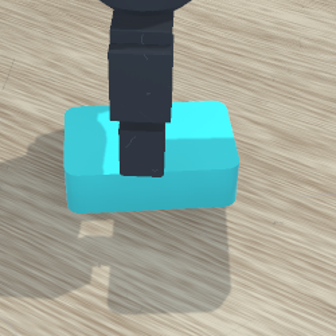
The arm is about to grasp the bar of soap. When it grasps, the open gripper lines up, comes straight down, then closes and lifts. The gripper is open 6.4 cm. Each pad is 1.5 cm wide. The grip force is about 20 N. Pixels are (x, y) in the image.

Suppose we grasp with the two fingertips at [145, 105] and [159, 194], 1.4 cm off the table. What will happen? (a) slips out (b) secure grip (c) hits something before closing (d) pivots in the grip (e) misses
b
